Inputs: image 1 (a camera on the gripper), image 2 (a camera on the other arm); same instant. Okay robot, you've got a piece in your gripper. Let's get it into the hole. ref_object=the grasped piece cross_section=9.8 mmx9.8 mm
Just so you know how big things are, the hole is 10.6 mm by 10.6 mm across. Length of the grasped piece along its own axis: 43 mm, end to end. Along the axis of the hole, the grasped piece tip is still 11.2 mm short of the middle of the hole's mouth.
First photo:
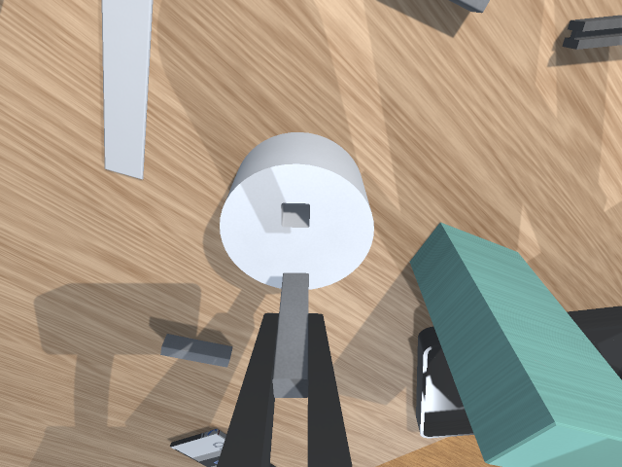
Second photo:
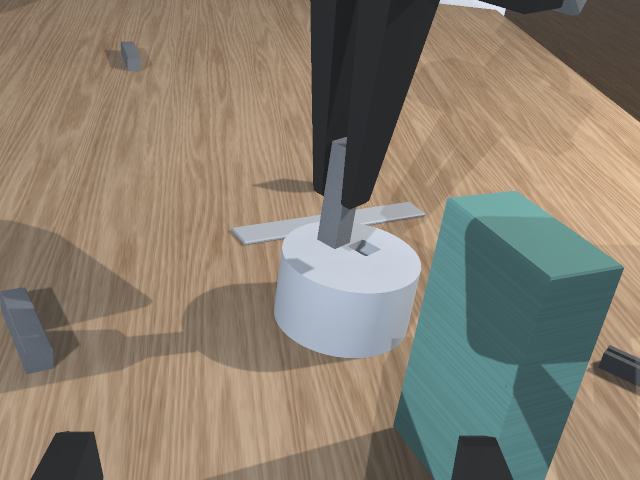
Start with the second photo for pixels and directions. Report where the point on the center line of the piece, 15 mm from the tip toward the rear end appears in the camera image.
[339, 207]

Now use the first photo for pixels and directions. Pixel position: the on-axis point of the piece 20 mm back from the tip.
[293, 324]

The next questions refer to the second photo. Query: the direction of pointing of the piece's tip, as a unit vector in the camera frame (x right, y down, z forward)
[-0.13, 0.87, 0.48]

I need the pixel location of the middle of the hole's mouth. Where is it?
[364, 247]

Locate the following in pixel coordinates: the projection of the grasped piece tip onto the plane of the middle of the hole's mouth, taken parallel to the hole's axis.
[329, 264]

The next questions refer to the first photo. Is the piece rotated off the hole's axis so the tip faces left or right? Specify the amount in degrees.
0°

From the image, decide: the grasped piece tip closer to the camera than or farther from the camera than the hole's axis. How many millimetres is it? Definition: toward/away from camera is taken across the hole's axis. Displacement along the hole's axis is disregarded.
23.2 mm farther

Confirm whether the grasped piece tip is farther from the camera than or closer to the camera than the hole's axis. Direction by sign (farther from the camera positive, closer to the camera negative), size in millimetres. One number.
+23.2

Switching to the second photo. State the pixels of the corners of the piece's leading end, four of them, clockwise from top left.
[316, 239], [332, 232], [350, 242], [334, 249]

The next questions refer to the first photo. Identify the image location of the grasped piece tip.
[295, 282]

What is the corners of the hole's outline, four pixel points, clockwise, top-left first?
[280, 202], [310, 203], [309, 227], [281, 227]

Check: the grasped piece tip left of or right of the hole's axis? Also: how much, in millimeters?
1.5 mm right

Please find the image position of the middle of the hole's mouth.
[295, 215]

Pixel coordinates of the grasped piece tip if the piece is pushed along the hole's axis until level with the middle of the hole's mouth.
[296, 263]

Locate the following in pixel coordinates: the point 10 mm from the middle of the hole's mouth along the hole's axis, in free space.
[294, 231]

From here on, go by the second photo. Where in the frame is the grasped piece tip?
[333, 240]

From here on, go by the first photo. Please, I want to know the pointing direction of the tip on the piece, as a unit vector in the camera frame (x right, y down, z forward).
[0.00, -0.58, 0.81]

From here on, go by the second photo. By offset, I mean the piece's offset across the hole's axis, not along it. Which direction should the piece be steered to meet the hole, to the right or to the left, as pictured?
It should be steered to the right.

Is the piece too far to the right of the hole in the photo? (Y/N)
N
